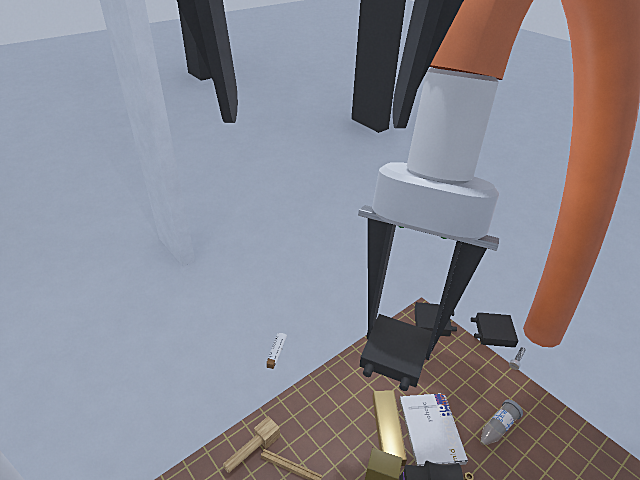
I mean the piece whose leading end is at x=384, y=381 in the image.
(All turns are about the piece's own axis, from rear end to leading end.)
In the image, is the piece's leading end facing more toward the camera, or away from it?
toward
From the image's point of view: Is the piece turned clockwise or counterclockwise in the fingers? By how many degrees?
1.2 degrees clockwise
